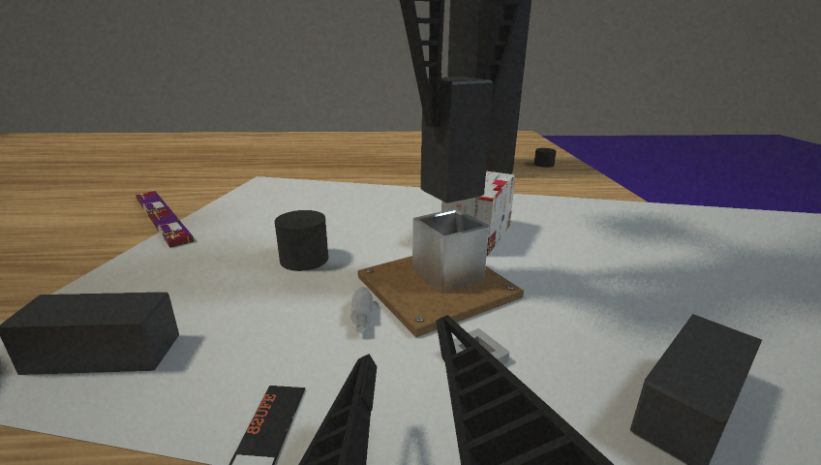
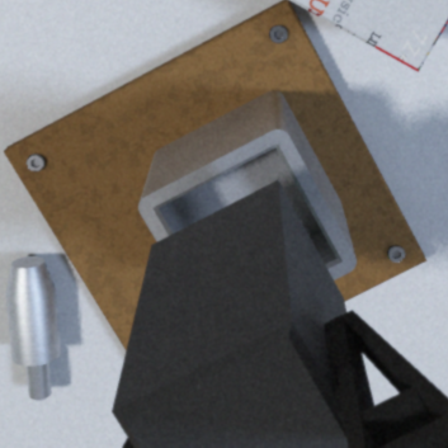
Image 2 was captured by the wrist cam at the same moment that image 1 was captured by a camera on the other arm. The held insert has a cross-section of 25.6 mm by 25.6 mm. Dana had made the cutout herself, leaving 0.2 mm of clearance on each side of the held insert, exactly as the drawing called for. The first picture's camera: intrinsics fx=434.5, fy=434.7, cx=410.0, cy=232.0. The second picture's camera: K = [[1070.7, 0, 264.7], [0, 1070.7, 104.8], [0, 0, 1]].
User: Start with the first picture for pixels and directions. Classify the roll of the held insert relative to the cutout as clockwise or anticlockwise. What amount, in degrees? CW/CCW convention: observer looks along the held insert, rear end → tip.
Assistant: 0 degrees
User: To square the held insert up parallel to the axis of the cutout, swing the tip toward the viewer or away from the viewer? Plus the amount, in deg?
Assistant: 0 degrees
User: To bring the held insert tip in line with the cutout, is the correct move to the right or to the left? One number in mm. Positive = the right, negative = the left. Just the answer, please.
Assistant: 0
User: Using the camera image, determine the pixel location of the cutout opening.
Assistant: (450, 222)
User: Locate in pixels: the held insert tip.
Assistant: (451, 193)
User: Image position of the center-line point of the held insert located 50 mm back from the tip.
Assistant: (456, 101)
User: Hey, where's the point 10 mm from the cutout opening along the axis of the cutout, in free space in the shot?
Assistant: (451, 206)
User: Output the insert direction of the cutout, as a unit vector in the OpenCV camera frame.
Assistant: [-0.01, 0.91, 0.41]
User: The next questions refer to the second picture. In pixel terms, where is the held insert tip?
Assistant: (248, 269)
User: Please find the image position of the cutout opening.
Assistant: (248, 235)
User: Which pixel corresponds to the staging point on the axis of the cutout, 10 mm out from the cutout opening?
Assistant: (248, 253)
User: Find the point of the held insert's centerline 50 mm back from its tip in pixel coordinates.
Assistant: (249, 408)
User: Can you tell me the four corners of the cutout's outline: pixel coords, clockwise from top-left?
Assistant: (158, 209), (275, 148), (337, 260), (221, 318)
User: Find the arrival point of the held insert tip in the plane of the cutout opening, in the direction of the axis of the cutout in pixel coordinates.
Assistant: (248, 235)
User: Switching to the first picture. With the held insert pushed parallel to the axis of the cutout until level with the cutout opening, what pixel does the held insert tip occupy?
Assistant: (450, 222)
